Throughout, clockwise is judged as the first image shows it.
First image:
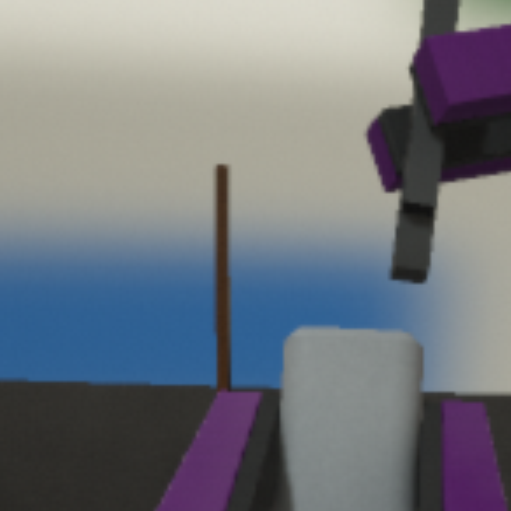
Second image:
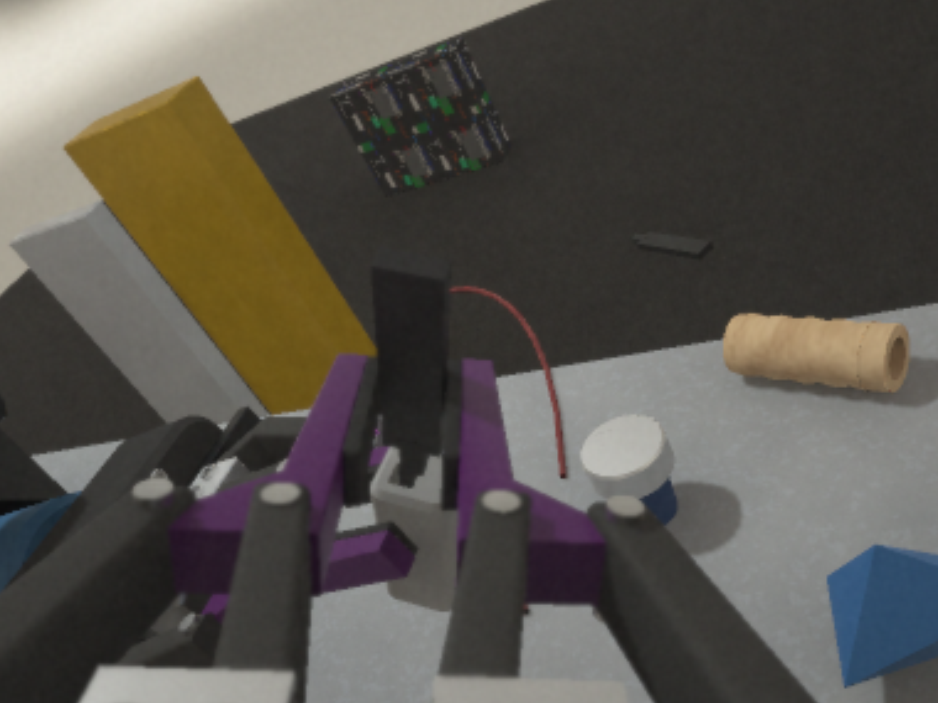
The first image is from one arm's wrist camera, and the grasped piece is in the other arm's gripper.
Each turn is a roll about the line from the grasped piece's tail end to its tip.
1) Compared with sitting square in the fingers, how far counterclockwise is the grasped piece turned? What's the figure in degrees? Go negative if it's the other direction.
+12
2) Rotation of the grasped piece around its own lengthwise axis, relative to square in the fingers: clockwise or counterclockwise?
Counterclockwise
